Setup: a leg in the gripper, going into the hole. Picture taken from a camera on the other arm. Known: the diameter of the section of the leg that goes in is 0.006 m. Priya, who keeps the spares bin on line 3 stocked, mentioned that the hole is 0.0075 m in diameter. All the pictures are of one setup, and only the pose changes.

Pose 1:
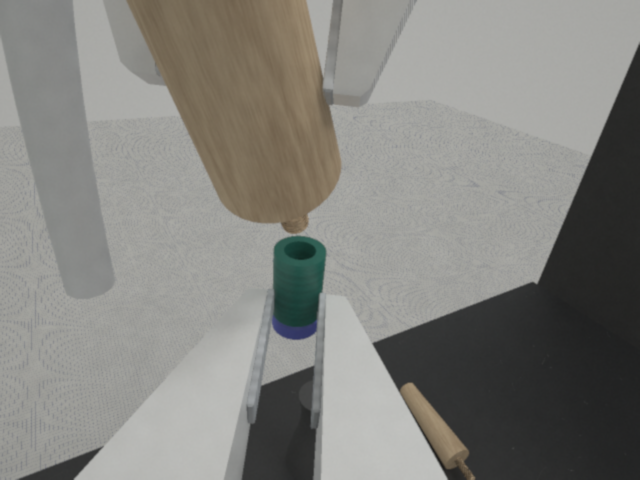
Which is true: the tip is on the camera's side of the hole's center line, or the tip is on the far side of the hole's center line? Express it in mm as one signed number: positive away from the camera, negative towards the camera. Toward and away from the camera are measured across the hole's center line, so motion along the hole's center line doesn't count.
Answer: -3

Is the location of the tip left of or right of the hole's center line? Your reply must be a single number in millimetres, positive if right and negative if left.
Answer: -1

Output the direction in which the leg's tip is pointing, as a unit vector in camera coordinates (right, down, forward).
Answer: [0.13, 0.50, 0.85]

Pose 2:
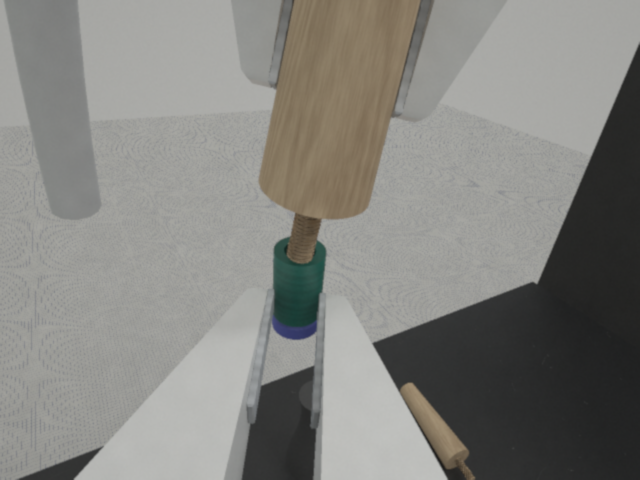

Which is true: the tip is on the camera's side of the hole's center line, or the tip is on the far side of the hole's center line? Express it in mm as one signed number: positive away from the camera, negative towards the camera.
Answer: -3

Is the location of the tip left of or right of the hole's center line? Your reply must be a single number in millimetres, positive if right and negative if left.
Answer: 0

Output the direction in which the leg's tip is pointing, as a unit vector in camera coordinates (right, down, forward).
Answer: [-0.20, 0.80, 0.57]

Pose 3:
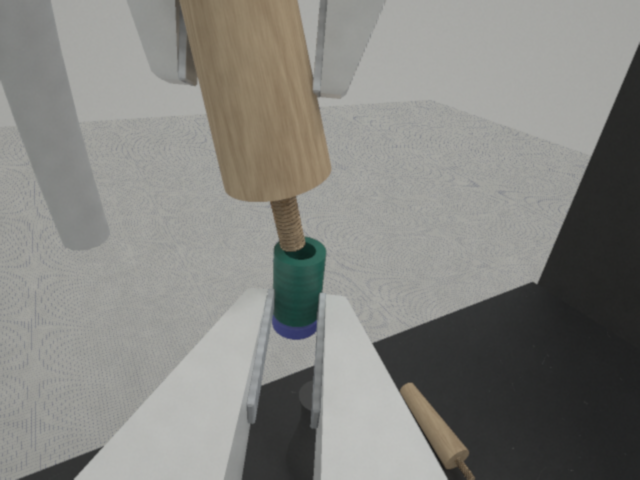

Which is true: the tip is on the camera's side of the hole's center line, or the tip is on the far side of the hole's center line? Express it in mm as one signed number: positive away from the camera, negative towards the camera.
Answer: 1

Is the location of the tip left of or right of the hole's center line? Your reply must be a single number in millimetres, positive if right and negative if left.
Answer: -2

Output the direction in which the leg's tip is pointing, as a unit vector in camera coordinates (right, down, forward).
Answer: [0.15, 0.83, 0.54]

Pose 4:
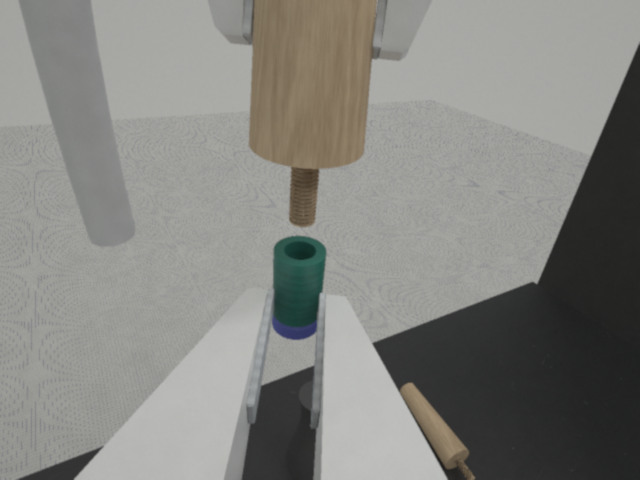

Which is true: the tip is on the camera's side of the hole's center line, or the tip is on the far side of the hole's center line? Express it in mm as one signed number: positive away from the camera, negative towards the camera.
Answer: 0

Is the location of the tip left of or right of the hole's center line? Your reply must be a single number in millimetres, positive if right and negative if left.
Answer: 0

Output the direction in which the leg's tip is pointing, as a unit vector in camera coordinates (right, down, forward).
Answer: [-0.08, 0.83, 0.55]

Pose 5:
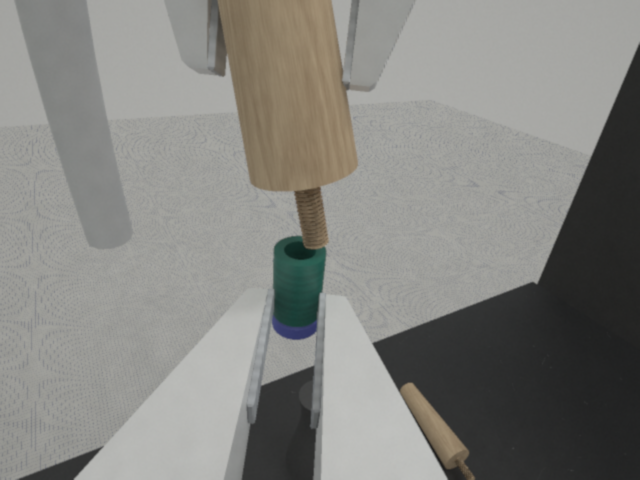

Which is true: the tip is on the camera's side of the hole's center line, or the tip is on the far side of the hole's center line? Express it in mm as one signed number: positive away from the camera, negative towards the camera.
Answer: 0

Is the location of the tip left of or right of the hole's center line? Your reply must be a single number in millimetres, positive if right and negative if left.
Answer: 4

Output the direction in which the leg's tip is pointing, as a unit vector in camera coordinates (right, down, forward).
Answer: [0.14, 0.87, 0.47]

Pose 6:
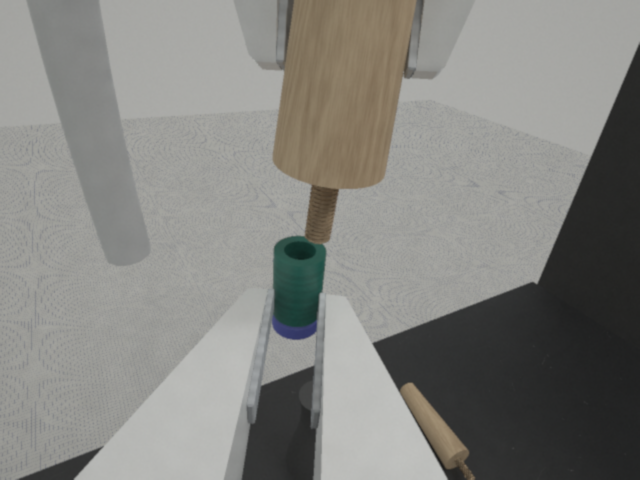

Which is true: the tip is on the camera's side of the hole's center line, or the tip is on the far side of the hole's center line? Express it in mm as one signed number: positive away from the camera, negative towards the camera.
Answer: -1

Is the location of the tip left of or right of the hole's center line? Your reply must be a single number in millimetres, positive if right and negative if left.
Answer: 4

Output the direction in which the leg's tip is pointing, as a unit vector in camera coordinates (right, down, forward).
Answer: [-0.14, 0.83, 0.53]

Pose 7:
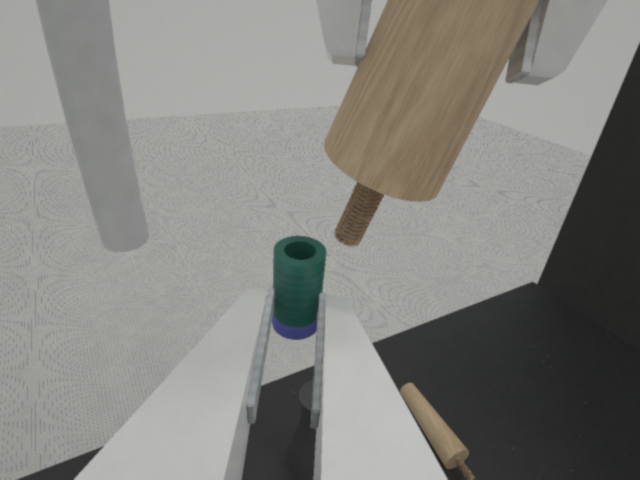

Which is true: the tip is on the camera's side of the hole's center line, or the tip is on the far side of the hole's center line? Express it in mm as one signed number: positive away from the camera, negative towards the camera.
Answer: -7

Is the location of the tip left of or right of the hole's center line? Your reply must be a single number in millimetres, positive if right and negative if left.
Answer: 10

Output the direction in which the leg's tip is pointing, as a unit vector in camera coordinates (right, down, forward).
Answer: [-0.33, 0.76, 0.56]

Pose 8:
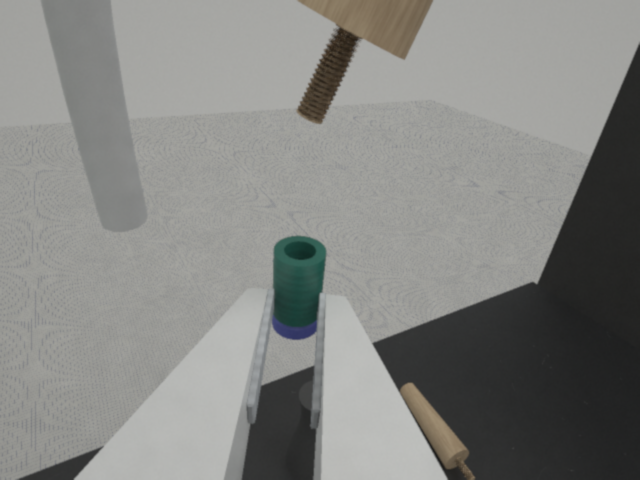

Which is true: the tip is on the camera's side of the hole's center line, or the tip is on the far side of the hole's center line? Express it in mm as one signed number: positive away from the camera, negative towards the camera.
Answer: 4

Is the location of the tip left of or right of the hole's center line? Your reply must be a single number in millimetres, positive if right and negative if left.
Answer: 0

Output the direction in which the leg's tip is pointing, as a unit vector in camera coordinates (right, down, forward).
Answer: [-0.44, 0.78, 0.45]
